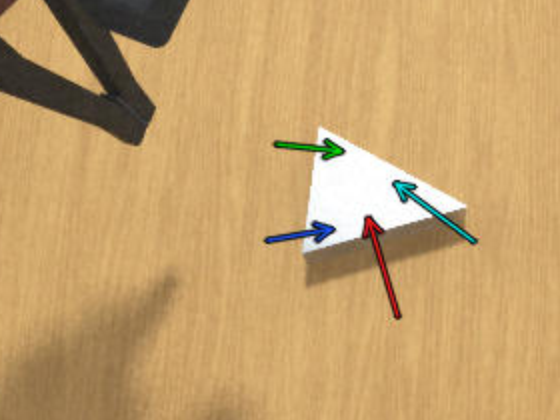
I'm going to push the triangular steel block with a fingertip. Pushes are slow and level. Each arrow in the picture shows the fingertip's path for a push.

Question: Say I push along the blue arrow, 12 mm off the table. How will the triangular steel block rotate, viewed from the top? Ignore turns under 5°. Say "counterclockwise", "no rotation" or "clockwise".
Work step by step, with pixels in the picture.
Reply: The push goes from (267, 240) to (331, 229).
In the picture, it goes mostly right.
The center of mass is at (364, 202).
The push's line passes below the center of mass.
Pushing right, below the center of mass, turns it counterclockwise.
Answer: counterclockwise
